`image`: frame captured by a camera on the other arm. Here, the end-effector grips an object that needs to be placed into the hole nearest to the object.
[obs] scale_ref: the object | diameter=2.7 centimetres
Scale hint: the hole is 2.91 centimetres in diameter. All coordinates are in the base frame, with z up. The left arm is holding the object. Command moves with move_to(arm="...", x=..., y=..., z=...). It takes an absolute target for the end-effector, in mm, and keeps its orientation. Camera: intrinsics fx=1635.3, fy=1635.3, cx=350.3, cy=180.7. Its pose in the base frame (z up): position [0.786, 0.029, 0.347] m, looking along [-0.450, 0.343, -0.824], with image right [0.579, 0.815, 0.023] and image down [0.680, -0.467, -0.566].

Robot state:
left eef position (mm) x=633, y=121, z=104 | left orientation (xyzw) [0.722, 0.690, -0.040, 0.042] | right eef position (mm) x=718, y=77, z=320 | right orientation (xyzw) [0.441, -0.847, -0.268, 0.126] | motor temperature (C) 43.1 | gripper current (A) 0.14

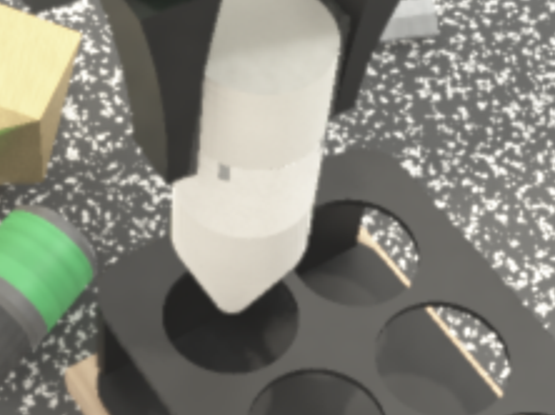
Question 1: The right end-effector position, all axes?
x=718, y=77, z=320
